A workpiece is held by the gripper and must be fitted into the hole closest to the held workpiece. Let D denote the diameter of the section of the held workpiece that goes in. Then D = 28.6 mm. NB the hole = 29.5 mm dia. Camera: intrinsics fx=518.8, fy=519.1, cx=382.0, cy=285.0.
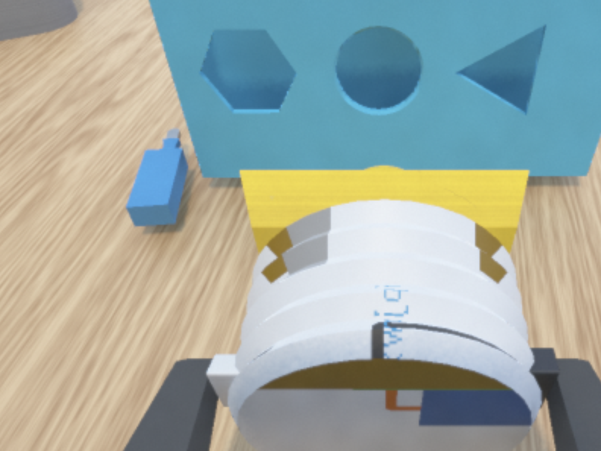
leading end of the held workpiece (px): (383, 196)
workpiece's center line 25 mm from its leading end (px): (384, 268)
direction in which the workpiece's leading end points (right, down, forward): [0.00, -0.78, 0.63]
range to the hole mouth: 19.5 cm
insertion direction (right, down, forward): [-0.01, -0.73, 0.68]
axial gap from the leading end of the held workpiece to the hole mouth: 66 mm
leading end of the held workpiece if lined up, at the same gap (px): (379, 189)
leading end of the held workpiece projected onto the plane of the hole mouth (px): (382, 79)

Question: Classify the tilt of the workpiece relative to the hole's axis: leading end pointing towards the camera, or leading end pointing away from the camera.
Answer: towards

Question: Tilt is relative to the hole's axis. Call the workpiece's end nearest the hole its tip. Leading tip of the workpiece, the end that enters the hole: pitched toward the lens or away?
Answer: Toward the lens

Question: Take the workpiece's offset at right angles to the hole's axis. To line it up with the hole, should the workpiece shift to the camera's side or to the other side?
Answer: the camera's side
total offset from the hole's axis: 3 mm
